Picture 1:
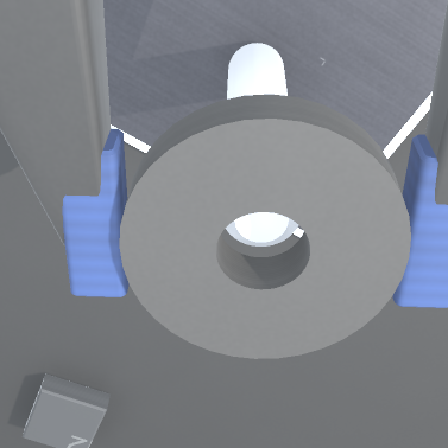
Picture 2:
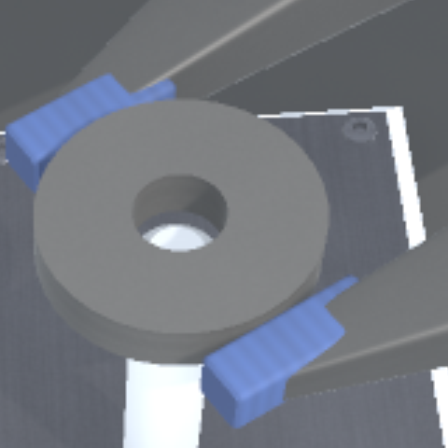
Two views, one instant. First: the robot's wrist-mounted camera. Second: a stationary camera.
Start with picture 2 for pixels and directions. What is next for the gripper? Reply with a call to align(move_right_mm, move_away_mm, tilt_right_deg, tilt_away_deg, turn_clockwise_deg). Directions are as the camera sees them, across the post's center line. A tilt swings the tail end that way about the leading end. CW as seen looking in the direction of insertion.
align(0.0, 0.0, 0, 0, 0)
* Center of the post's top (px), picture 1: x=261, y=220
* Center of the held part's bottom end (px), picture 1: x=261, y=221
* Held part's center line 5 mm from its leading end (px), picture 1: x=262, y=241
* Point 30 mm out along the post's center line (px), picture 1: x=267, y=371
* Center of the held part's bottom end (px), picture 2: x=177, y=247
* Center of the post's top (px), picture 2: x=176, y=249
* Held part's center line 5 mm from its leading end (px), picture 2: x=178, y=224
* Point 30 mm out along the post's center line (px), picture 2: x=189, y=92
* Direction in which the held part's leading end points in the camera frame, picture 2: [0.09, 0.47, 0.88]
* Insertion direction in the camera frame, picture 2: [0.09, 0.48, 0.88]
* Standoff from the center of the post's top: 0.3 mm
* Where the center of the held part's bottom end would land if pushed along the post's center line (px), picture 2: x=176, y=249
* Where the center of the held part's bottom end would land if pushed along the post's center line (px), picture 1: x=261, y=220

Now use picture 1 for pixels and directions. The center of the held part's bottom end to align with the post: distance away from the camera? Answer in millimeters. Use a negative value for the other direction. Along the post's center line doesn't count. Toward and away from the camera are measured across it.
0.0
